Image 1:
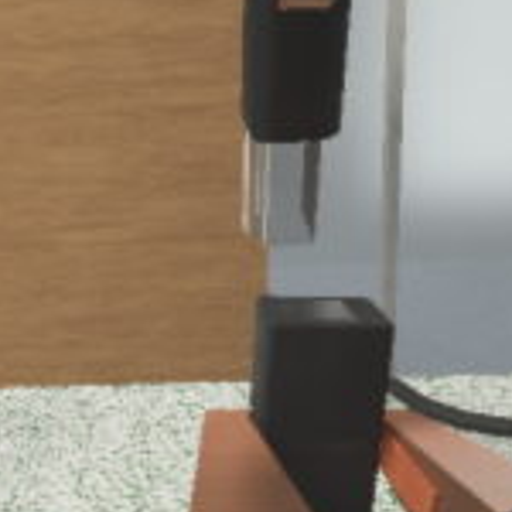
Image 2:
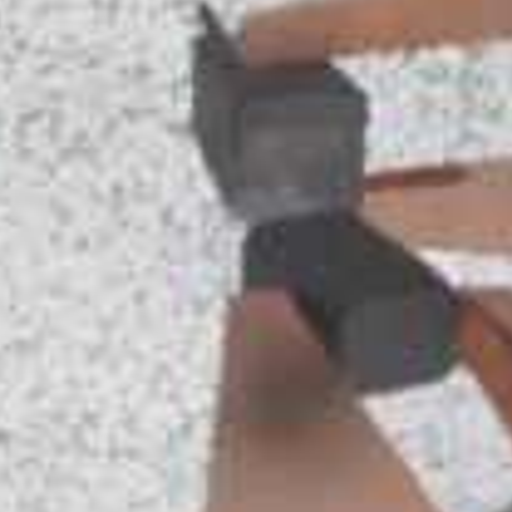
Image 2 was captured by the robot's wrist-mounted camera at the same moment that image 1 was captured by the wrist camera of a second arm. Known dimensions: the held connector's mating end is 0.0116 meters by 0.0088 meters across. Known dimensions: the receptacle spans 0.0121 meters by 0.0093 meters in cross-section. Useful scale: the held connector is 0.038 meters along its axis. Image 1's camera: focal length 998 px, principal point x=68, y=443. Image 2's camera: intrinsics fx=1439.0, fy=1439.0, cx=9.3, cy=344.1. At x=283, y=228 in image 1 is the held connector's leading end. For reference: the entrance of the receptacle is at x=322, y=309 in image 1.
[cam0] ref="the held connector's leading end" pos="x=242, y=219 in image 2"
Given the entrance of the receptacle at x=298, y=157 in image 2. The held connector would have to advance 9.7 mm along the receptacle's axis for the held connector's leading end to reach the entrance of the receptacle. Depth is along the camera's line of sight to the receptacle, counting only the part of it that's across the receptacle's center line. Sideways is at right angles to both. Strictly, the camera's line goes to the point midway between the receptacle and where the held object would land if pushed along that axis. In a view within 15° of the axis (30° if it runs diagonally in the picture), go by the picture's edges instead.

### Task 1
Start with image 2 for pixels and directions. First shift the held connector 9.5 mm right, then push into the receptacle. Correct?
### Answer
Not yet. Tilt the held connector's back end 12 deg left and 12 deg to the near side, pivoting on its tip. Roll it 3 deg clockwise, as seen from its back end. Then make that move, and guide it straight in.
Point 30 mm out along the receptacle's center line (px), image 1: x=343, y=77
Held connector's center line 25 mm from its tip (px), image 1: x=293, y=46
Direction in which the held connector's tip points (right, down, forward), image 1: [0.08, 0.80, 0.59]
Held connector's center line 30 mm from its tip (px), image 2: x=364, y=313
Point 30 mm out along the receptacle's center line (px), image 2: x=347, y=226
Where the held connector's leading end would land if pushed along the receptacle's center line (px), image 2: x=231, y=197
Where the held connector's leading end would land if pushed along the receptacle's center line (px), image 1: x=278, y=296
